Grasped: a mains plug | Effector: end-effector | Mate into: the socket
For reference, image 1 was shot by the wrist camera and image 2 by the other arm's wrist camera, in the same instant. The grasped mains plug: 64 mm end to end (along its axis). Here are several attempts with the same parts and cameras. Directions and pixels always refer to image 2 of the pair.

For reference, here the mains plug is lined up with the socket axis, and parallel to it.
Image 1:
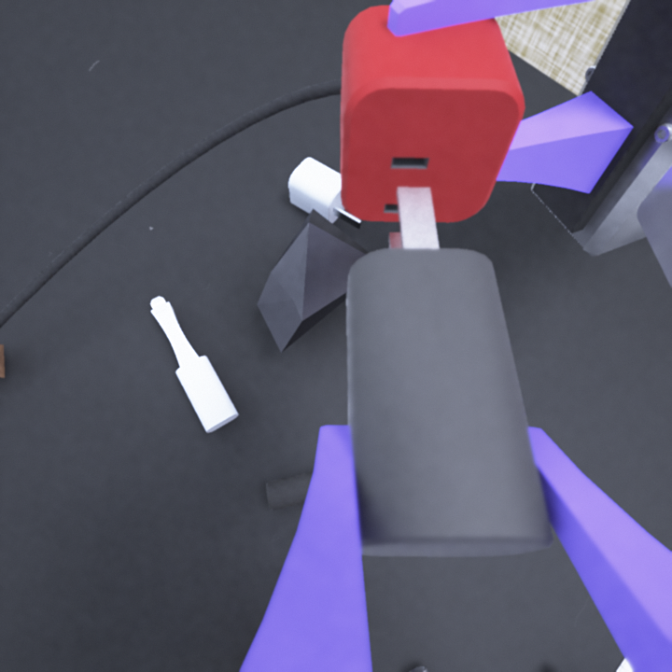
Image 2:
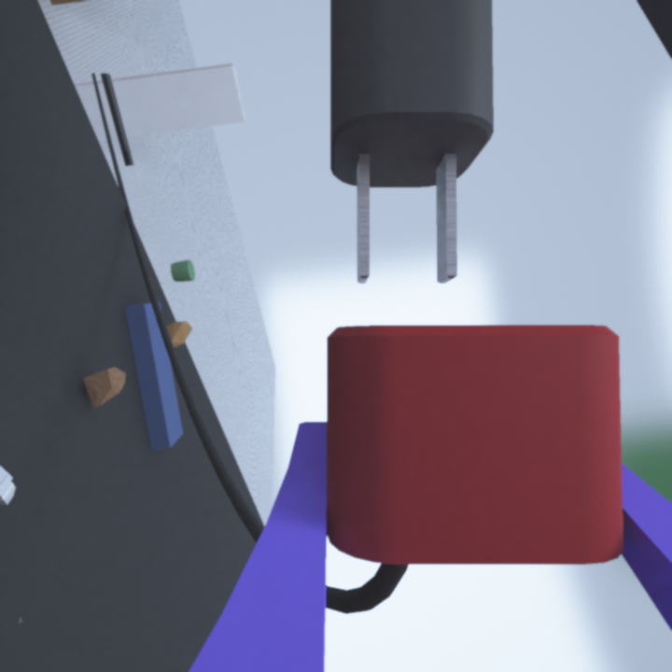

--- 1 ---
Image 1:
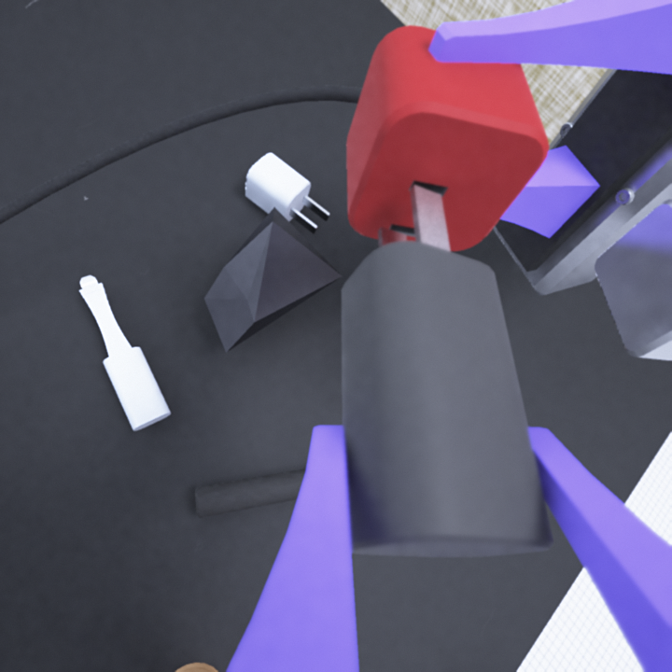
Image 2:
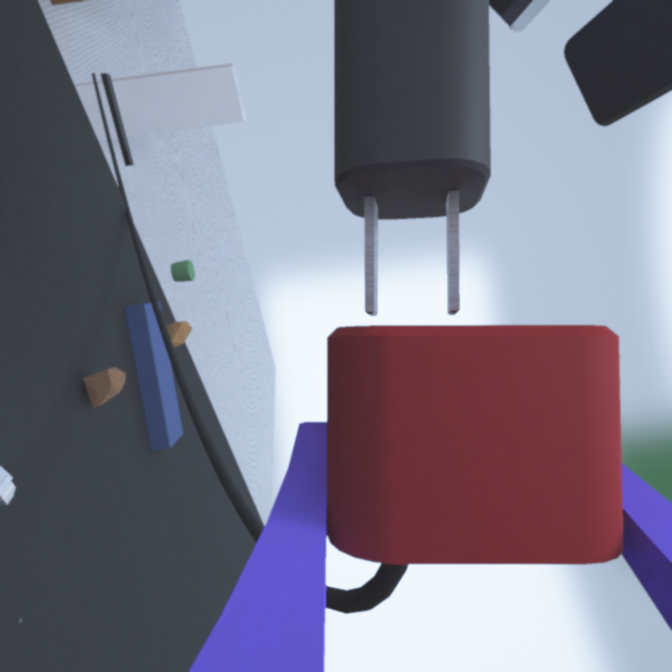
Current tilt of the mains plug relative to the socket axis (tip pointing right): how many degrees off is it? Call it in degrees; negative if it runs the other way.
0

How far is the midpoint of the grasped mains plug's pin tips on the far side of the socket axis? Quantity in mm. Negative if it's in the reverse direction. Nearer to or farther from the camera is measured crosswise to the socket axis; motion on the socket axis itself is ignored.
3.0

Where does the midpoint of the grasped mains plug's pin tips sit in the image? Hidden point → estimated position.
[411, 314]

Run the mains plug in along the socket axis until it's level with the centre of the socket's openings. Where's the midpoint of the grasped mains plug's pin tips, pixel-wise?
[411, 331]
